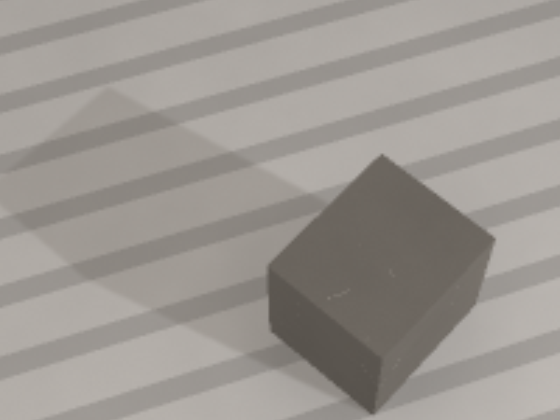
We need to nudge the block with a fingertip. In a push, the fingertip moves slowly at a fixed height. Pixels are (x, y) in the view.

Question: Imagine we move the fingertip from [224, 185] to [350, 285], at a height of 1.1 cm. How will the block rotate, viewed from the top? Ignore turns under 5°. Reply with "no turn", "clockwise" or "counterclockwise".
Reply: no turn
